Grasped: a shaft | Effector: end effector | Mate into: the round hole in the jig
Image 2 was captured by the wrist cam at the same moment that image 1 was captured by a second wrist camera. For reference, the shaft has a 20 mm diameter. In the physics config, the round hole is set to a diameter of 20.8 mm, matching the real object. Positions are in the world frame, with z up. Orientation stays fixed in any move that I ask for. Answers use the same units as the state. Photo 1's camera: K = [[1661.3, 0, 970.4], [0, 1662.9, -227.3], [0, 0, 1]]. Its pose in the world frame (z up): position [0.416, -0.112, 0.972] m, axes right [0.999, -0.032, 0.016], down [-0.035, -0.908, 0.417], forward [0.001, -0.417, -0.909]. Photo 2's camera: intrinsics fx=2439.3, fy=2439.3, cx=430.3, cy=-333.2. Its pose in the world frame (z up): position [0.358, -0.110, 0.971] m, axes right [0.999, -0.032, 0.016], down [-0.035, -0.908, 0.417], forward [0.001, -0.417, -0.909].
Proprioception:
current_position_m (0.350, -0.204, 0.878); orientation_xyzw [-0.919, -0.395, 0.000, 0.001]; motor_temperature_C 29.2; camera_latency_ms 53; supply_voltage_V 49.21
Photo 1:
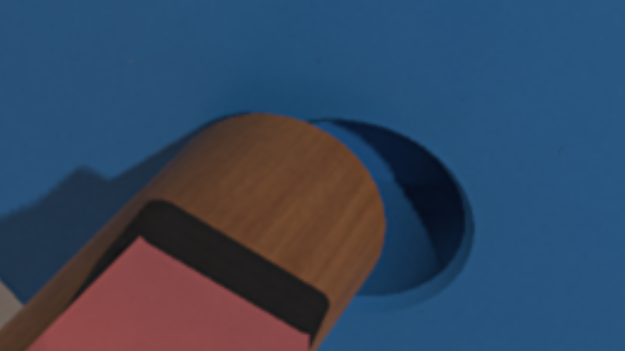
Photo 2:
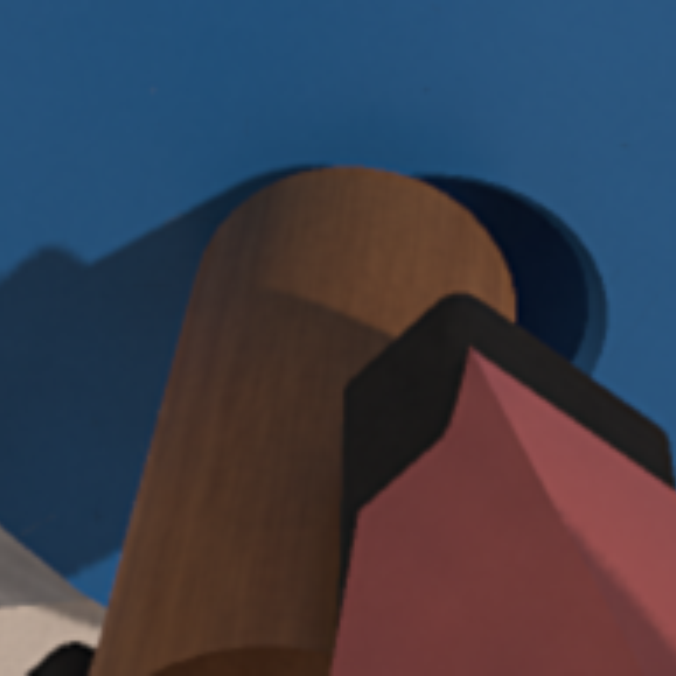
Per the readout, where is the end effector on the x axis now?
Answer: 0.350 m
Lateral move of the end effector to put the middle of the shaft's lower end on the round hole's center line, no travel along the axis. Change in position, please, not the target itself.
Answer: (0.005, -0.004, 0.000)
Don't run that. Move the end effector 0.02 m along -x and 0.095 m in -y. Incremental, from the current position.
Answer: (-0.020, -0.095, 0.000)
